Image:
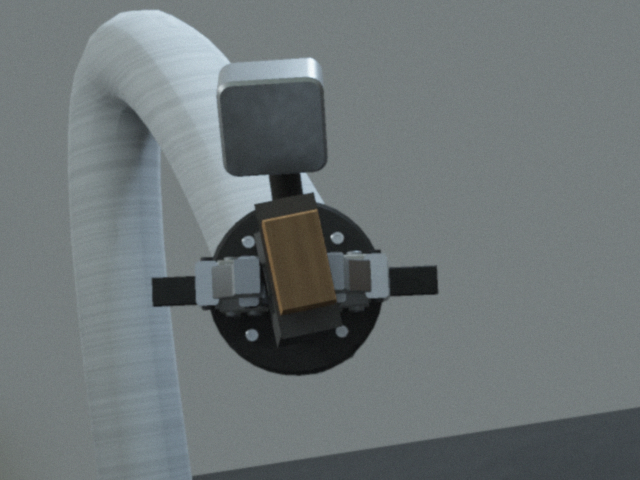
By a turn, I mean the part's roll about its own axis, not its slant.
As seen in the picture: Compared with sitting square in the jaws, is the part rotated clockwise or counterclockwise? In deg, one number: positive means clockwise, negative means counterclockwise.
-10
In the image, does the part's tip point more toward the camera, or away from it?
Toward
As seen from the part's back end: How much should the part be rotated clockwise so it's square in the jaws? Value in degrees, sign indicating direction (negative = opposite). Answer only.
-10
